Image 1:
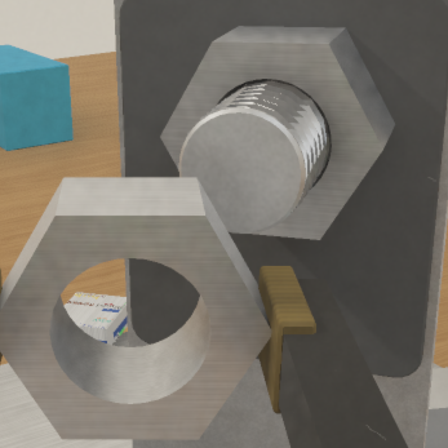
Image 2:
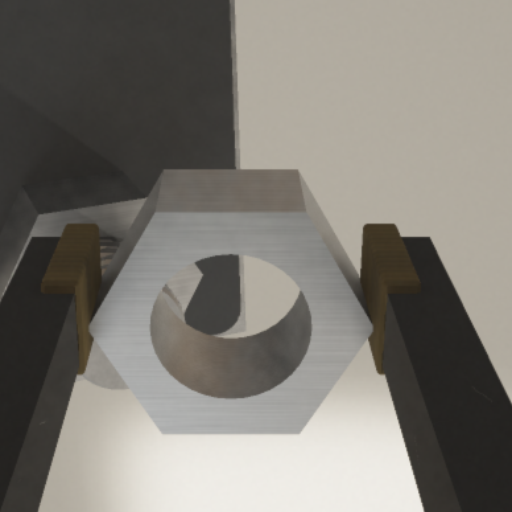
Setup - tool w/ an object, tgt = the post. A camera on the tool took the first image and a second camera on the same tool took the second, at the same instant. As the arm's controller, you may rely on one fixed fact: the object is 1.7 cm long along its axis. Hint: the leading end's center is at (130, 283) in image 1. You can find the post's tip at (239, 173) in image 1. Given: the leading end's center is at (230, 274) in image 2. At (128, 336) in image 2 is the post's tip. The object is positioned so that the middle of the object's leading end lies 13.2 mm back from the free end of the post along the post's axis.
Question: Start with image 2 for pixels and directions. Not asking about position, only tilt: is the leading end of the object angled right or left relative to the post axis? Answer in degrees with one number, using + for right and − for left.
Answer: 20
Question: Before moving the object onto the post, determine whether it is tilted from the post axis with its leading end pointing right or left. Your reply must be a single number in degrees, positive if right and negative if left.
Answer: 20
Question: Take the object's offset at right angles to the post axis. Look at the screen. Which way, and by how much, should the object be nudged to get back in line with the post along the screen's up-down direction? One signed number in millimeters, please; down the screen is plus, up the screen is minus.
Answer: +14.1 mm
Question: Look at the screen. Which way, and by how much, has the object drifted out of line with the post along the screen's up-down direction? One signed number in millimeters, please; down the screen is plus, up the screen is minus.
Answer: -14.1 mm
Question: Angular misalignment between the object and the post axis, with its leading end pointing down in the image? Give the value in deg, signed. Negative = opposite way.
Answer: -1
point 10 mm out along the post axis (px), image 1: (221, 193)
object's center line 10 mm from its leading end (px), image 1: (130, 311)
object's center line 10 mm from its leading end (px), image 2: (230, 304)
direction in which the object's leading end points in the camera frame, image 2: [0.00, -0.39, 0.92]
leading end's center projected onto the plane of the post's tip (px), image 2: (201, 243)
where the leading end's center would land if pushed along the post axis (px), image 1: (159, 251)
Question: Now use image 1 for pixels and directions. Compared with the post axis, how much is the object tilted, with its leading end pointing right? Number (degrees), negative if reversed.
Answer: -20
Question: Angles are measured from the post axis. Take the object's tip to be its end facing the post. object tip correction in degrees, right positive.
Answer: 20
